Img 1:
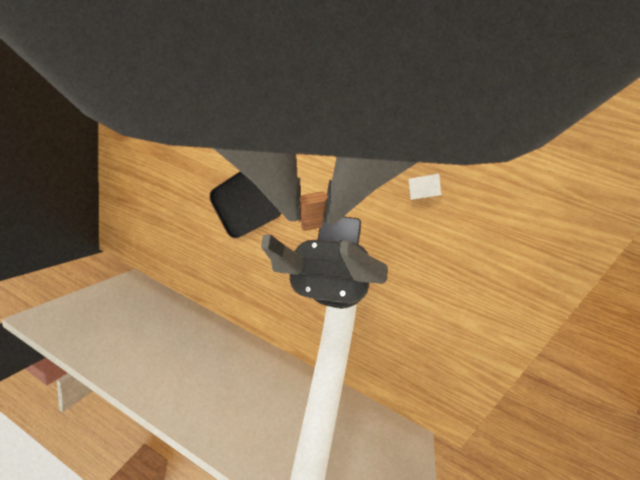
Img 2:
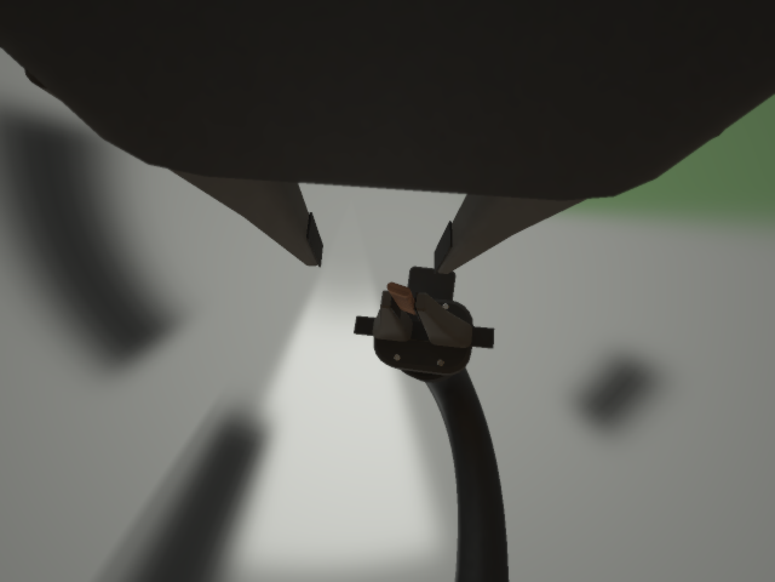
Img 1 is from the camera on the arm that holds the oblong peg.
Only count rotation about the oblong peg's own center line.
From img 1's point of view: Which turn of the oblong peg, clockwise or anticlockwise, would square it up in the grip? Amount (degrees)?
clockwise, 15°
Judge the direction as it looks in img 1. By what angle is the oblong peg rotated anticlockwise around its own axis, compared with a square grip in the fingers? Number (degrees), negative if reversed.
15
